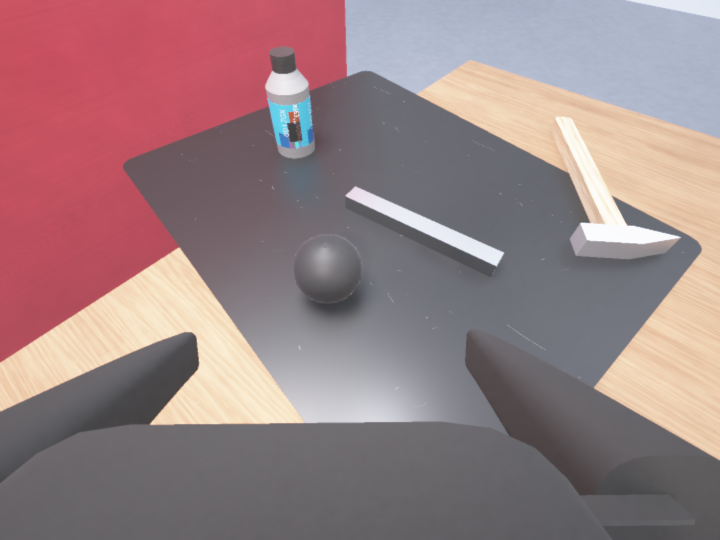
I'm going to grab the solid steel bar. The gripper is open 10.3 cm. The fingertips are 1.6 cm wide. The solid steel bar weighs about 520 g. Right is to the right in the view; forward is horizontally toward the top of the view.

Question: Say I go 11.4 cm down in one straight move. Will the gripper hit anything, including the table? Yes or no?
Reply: No
